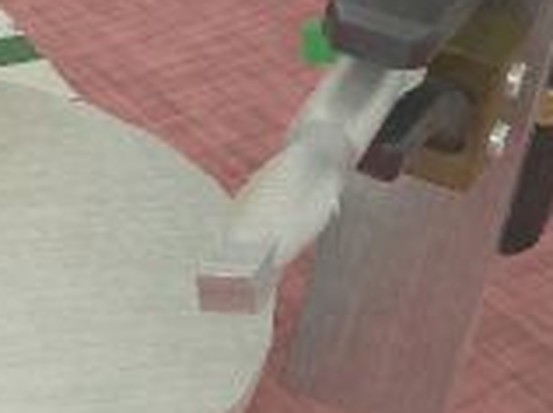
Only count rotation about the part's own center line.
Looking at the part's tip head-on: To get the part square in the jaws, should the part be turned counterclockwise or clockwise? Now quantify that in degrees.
clockwise, 18 deg
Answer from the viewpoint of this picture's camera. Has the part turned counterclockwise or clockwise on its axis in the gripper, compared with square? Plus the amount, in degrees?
counterclockwise, 18 deg
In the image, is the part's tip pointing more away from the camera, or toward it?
toward
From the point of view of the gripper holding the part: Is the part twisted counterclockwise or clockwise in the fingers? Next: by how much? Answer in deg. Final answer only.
clockwise, 18 deg
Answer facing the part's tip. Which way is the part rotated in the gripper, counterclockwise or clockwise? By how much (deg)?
counterclockwise, 18 deg
